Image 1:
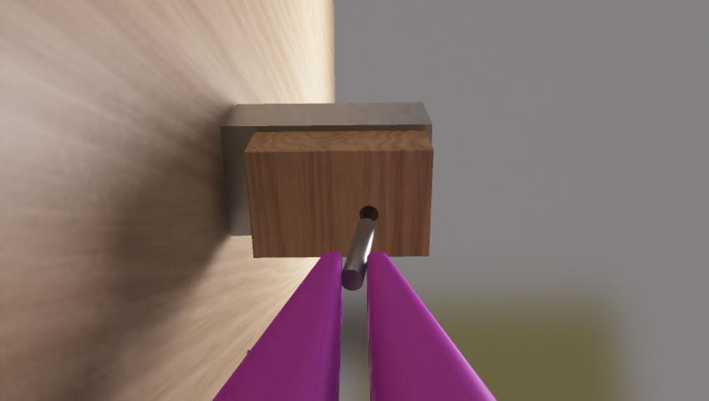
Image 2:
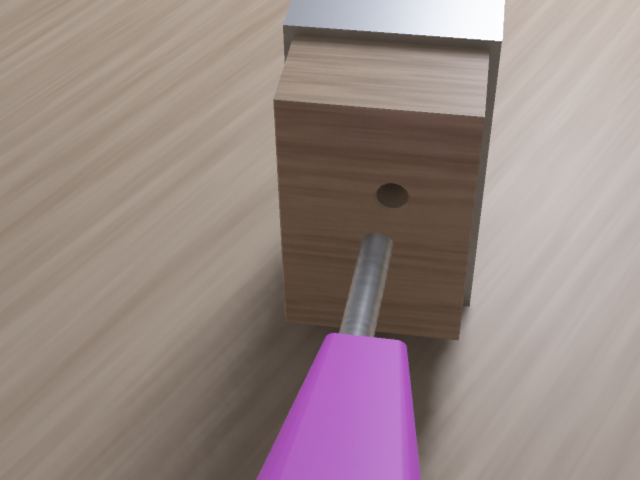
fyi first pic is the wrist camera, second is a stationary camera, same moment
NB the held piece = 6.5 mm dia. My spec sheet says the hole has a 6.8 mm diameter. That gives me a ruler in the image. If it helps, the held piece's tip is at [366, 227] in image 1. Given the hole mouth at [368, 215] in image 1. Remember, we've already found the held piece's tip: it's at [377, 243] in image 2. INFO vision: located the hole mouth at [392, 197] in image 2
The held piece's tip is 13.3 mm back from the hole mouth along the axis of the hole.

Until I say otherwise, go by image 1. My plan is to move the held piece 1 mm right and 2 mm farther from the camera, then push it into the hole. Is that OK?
No. Swing the held piece's rear end 7 degrees right and 4 degrees farther from the camera, pivoting on its tip. Then make that move, and guide it straight in.
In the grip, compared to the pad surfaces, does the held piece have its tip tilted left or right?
right
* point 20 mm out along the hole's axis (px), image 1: [370, 239]
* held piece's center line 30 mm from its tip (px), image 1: [355, 265]
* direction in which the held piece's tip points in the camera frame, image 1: [0.12, -0.33, 0.94]
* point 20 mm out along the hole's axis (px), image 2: [381, 263]
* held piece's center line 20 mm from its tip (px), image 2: [359, 323]
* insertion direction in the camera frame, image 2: [0.16, -0.68, 0.72]
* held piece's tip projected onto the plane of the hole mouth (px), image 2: [384, 200]
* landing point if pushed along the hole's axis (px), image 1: [365, 211]
